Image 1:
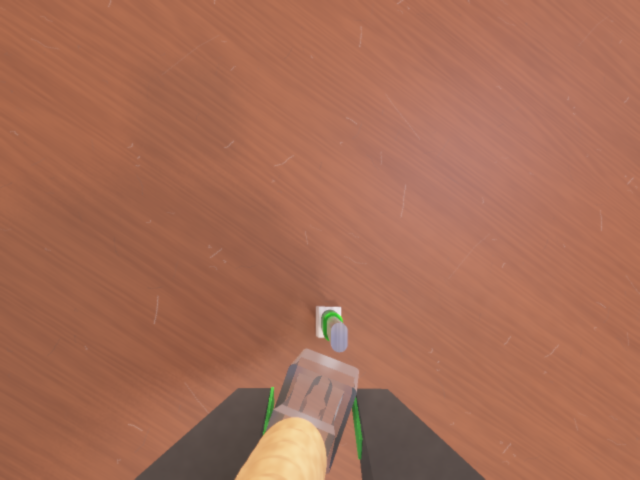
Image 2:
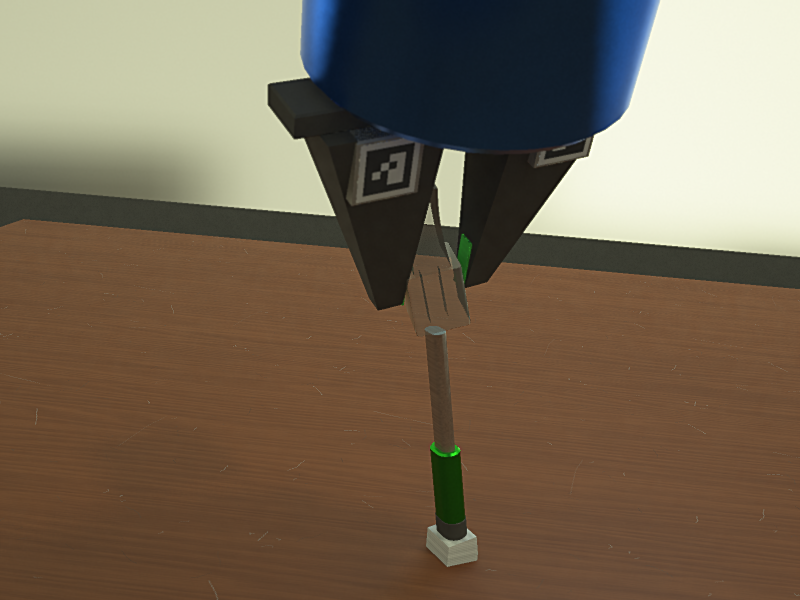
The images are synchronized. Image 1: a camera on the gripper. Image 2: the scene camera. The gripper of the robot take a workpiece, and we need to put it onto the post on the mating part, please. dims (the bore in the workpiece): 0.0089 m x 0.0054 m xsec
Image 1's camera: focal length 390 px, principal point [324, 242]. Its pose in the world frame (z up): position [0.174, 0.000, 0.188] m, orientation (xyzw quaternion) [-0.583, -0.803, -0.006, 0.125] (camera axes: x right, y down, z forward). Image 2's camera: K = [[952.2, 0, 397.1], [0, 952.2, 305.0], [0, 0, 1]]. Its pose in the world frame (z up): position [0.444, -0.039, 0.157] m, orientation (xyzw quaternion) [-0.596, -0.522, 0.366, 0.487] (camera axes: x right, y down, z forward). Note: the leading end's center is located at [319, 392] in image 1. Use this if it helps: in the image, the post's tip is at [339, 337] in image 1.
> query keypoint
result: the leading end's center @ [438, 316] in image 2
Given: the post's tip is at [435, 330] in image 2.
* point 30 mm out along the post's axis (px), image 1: [348, 351]
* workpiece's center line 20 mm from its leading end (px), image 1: [307, 422]
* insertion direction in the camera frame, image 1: [-0.03, 0.14, 0.99]
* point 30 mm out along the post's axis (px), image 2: [427, 234]
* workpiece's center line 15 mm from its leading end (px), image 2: [429, 269]
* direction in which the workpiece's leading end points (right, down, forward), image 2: [0.18, 0.88, 0.44]
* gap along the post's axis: 10 mm
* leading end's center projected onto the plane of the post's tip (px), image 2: [440, 347]
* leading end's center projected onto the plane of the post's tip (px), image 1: [319, 384]
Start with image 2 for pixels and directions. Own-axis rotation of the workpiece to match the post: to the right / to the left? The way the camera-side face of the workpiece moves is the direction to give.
right
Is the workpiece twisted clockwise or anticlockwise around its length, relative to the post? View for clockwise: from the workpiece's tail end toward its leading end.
clockwise
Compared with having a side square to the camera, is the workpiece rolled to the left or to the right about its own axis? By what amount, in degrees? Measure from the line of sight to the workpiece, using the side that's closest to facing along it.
6° right
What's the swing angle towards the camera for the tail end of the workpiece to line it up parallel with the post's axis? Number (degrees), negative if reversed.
-7
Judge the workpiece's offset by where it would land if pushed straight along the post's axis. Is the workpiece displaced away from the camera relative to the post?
No
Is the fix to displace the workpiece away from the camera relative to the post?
Yes
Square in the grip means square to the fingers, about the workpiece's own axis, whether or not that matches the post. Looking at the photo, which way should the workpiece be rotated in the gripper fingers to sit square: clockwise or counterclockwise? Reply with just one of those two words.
counterclockwise
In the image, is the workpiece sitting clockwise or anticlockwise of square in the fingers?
clockwise
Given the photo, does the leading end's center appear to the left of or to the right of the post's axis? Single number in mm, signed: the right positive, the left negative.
1
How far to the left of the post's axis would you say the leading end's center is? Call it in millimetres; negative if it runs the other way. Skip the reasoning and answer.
-1
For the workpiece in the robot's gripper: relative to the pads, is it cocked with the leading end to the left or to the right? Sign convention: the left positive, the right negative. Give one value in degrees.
-8
